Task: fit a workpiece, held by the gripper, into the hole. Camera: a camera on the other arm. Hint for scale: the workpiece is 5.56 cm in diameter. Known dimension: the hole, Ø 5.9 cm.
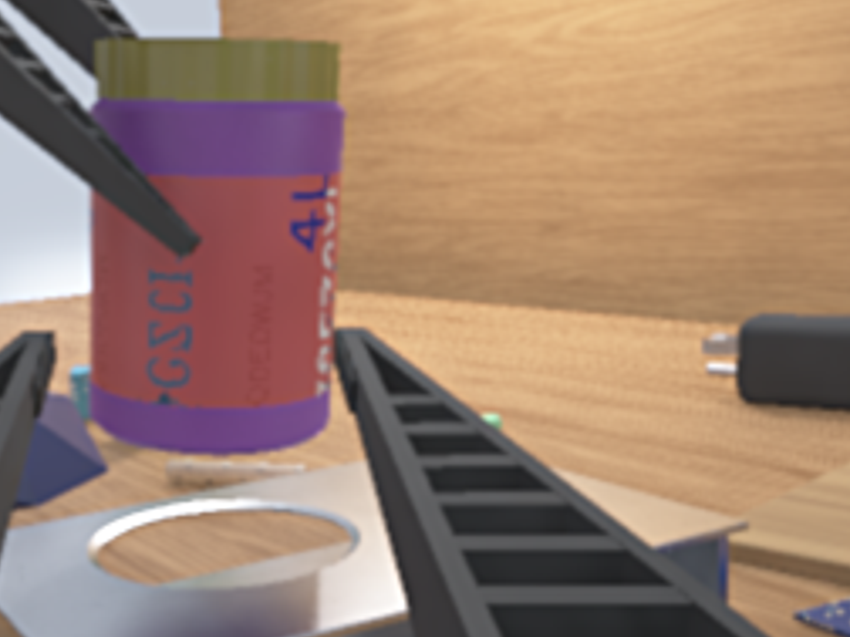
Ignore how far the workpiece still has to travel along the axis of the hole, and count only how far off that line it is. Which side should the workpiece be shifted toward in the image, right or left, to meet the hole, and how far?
Right, 1.4 mm
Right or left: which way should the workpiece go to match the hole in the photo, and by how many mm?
Right, 1.4 mm
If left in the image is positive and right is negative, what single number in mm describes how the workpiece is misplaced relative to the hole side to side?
+1.4 mm
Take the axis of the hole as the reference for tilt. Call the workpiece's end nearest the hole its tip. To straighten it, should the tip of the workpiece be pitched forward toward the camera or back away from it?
The tip should be pitched forward toward the camera.
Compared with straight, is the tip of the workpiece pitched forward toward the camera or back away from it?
The tip is pitched back away from the camera.
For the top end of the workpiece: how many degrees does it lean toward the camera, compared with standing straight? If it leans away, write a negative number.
+4°
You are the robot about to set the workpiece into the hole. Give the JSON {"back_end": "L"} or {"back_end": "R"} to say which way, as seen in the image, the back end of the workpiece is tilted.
{"back_end": "R"}
